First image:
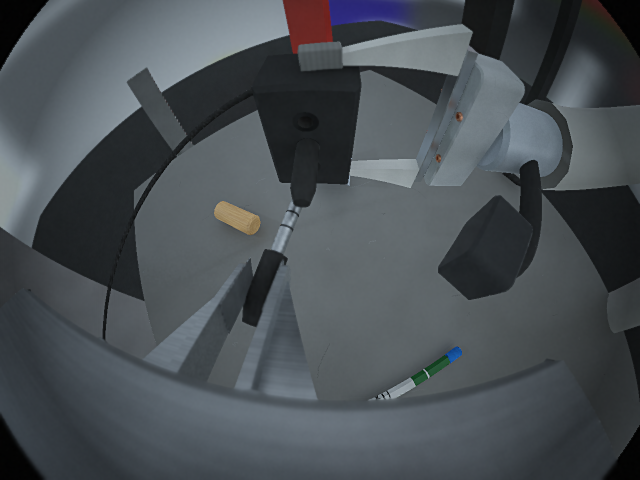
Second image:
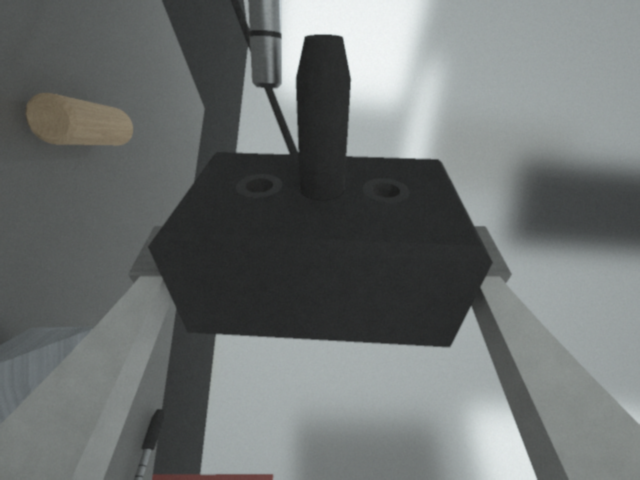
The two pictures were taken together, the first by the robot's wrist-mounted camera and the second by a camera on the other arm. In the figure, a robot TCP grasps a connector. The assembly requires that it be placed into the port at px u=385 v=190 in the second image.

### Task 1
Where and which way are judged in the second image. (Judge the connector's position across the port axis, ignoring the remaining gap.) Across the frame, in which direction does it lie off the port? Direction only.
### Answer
left
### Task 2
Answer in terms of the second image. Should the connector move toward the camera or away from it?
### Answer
toward
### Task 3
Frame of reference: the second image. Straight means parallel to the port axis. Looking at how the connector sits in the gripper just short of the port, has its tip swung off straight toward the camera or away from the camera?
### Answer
Its tip has swung 15° toward the camera.
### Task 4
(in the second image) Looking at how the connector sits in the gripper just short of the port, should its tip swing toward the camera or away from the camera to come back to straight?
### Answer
Its tip should swing 15° away from the camera.
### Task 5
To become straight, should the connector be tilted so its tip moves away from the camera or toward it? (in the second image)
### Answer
It should be tilted so its tip moves away from the camera.
